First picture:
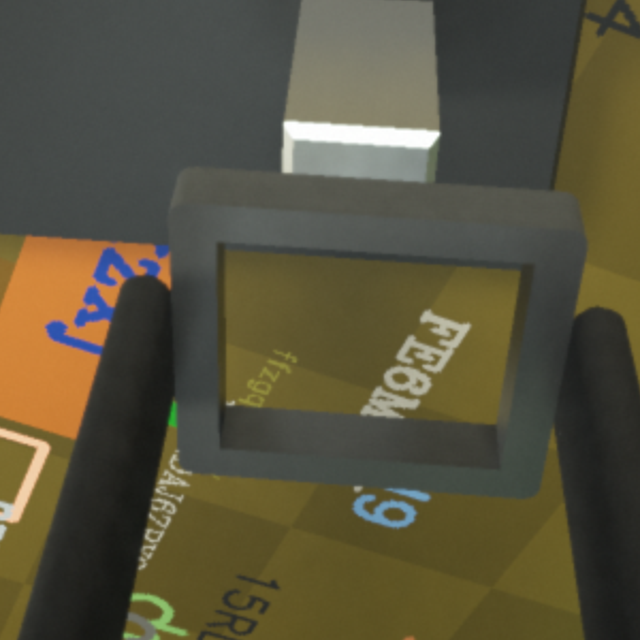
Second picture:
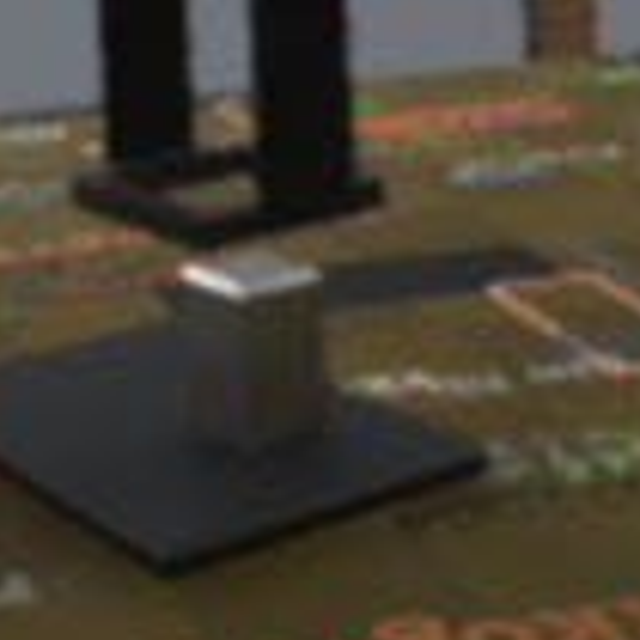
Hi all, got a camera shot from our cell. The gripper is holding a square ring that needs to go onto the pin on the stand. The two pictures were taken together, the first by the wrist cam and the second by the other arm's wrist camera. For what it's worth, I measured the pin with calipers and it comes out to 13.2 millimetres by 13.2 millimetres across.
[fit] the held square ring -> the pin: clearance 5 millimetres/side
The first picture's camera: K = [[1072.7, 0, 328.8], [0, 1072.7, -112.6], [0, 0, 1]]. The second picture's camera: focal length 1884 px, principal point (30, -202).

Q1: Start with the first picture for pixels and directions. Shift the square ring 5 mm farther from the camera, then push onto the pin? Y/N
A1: No. That move goes the wrong way. Move the square ring 5 mm closer to the camera. Then slide it straight on.
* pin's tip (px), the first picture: (357, 194)
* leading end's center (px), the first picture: (367, 319)
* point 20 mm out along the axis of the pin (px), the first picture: (347, 395)
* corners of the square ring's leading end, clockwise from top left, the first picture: (177, 162), (582, 190), (532, 454), (187, 428)
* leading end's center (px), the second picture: (225, 207)
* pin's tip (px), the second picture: (250, 268)
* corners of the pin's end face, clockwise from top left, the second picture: (190, 267), (258, 251), (311, 270), (242, 287)
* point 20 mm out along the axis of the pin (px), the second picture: (242, 119)
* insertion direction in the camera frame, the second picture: [0.06, 1.00, 0.04]
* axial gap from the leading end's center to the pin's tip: 9 mm
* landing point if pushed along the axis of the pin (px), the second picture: (229, 278)
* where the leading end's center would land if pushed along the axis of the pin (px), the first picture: (370, 233)
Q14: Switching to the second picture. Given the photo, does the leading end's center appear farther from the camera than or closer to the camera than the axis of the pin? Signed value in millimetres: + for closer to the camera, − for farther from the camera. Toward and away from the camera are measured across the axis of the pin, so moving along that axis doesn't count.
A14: 4
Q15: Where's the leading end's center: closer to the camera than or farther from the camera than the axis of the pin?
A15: closer
